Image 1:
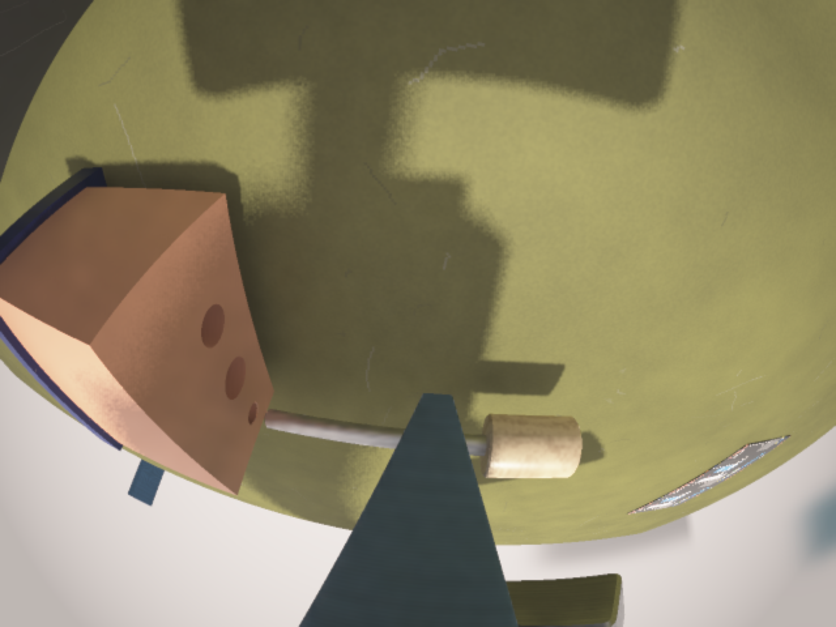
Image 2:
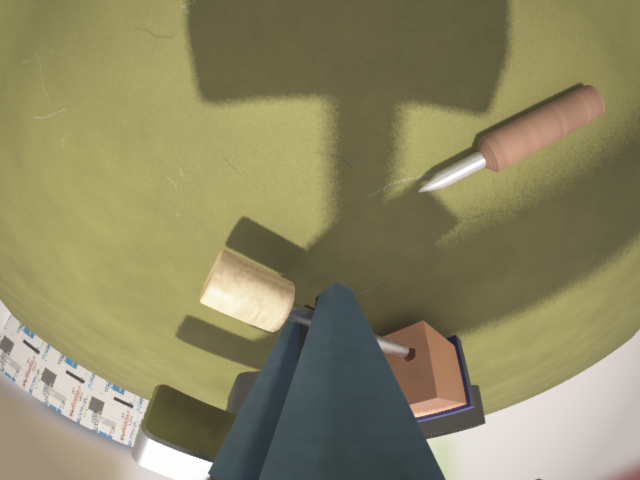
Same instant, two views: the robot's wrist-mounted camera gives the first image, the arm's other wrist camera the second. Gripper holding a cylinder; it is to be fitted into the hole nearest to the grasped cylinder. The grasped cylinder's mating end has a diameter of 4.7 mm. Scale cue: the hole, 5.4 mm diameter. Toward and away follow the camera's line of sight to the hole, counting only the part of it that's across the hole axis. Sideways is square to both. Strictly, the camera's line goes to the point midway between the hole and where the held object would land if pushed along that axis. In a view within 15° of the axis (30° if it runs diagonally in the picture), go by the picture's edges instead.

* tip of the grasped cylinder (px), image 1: [267, 417]
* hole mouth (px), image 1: [253, 413]
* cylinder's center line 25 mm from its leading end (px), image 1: [369, 435]
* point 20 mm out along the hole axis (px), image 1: [332, 433]
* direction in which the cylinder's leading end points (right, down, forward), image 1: [-0.99, -0.07, 0.08]
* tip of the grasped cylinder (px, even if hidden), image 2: [404, 351]
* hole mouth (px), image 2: [409, 354]
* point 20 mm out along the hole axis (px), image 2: [380, 338]
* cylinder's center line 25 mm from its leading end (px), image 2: [354, 335]
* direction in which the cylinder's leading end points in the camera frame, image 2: [0.80, 0.46, 0.38]
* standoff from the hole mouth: 0.0038 m
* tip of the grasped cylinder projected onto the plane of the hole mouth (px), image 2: [409, 353]
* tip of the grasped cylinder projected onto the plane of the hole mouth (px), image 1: [253, 413]
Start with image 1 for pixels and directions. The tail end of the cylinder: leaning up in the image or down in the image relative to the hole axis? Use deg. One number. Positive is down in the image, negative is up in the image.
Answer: -3
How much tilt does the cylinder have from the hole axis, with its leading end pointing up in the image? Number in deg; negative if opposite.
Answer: -3
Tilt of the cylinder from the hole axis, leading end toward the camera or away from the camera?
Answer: away
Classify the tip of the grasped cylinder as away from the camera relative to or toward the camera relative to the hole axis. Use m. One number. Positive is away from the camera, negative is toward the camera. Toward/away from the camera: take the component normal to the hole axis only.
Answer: 0.0002
